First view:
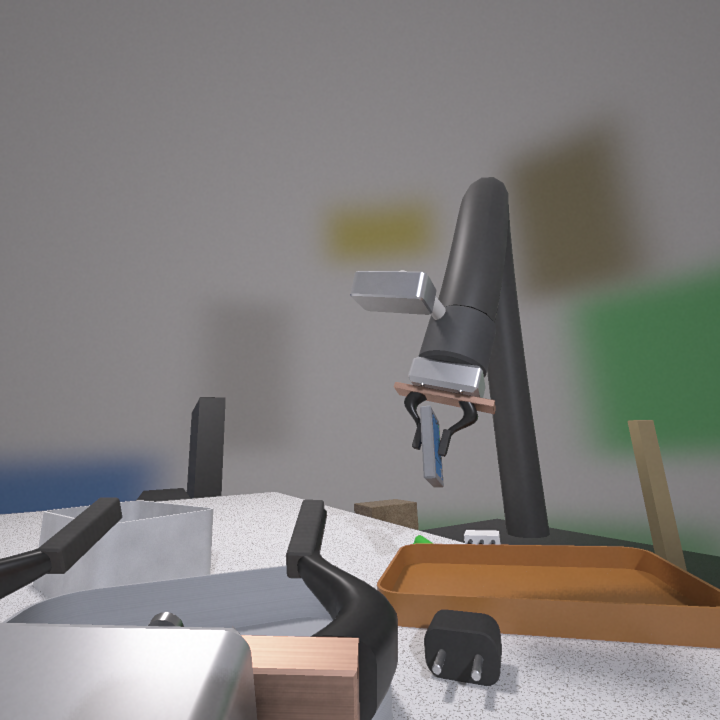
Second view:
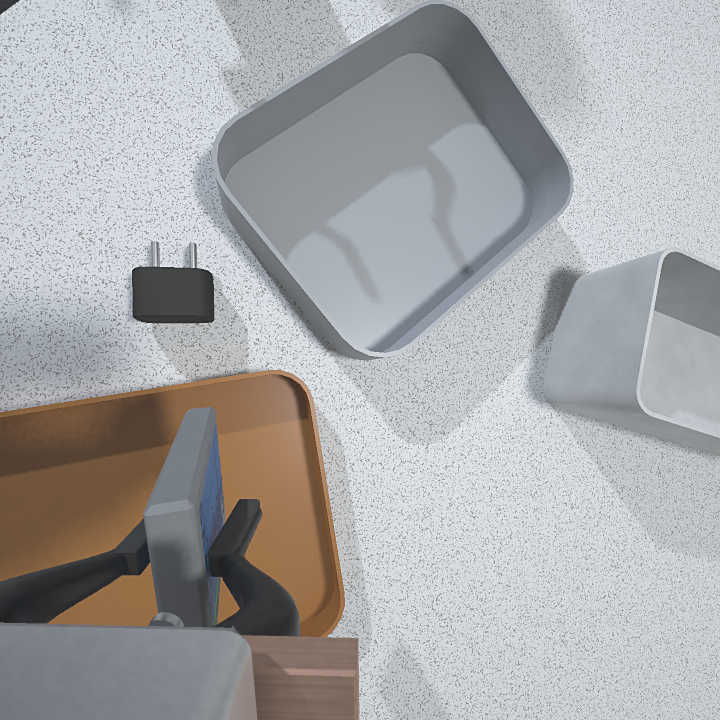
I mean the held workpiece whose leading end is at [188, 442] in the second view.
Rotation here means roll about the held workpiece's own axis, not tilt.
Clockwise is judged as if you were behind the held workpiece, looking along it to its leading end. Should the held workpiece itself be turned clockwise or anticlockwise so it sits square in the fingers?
anticlockwise
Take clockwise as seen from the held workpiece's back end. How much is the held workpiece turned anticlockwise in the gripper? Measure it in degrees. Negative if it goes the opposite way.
-18
